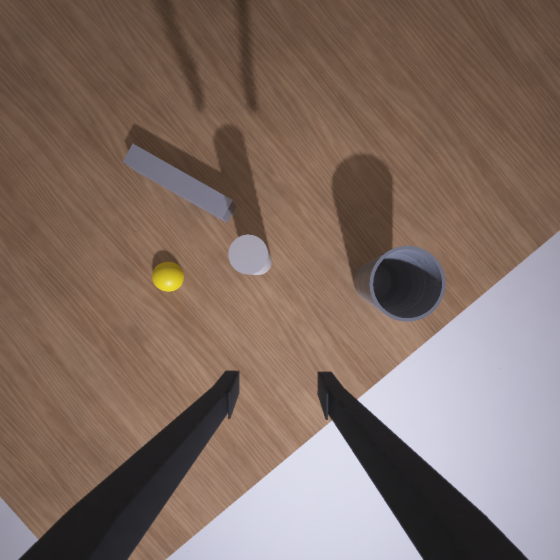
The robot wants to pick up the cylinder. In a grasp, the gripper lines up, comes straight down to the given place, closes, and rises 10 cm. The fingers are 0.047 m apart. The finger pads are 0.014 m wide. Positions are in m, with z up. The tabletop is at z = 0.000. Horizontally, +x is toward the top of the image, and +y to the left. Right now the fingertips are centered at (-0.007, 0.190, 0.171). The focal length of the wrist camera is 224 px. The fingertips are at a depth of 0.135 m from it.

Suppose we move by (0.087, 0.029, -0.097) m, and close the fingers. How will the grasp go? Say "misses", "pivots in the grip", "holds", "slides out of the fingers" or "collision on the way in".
holds

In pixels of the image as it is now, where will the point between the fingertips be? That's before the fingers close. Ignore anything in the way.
(251, 254)

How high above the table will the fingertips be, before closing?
0.074 m

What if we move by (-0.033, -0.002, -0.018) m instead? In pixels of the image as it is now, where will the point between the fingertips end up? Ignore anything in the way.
(281, 417)

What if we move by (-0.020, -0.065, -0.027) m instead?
(368, 391)

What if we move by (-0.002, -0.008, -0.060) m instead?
(287, 352)

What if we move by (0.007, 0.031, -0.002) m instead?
(227, 370)
